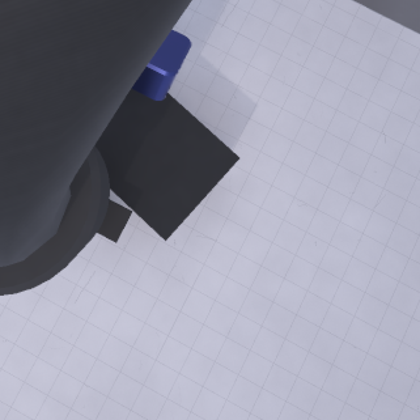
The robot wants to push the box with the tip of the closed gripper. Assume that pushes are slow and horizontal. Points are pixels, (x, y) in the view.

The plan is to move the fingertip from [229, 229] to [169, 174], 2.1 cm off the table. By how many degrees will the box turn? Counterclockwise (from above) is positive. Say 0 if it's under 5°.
0
